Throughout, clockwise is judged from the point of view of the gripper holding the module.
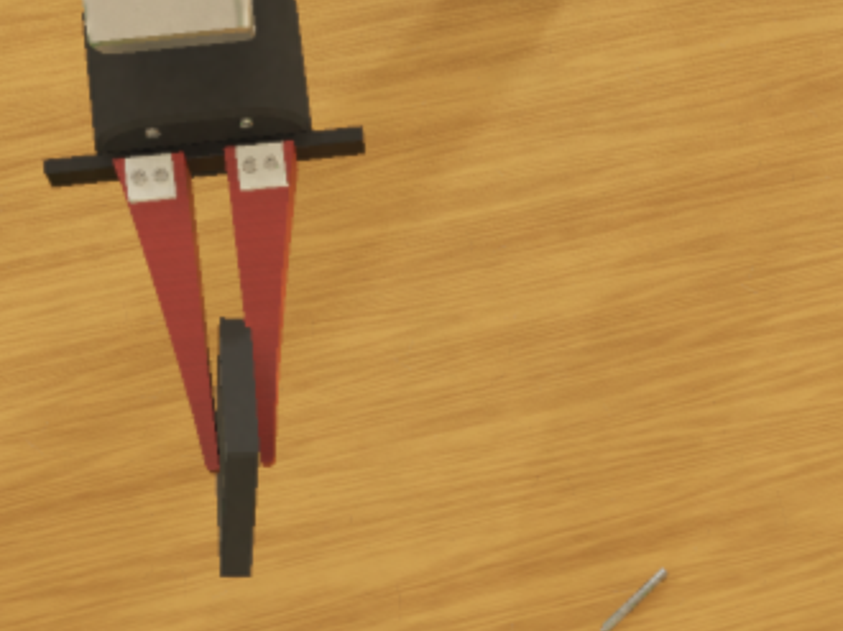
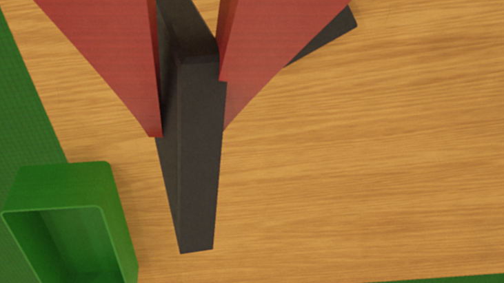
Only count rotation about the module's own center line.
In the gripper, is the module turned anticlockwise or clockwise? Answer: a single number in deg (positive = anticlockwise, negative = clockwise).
10
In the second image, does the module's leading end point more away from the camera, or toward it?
away
